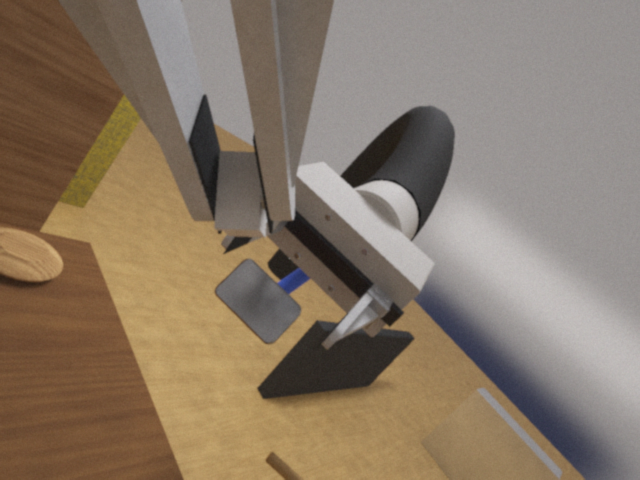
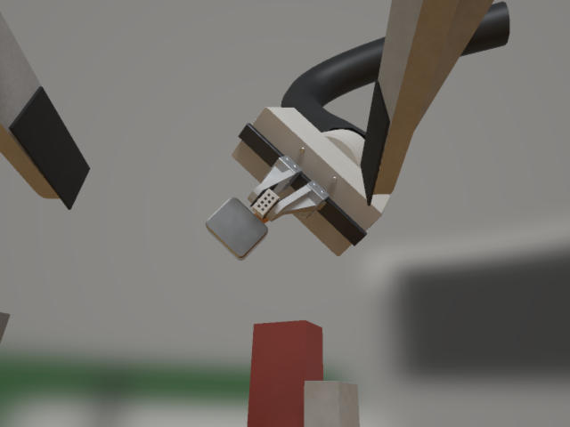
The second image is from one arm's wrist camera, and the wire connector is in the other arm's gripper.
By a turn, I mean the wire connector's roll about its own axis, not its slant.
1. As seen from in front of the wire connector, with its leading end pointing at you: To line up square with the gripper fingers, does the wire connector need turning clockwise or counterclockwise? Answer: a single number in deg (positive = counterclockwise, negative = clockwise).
-3
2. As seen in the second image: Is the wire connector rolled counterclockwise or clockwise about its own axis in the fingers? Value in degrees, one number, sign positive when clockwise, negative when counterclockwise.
-3
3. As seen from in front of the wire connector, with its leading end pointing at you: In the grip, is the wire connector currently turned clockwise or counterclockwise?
counterclockwise
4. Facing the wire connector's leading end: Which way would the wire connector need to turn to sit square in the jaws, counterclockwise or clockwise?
clockwise
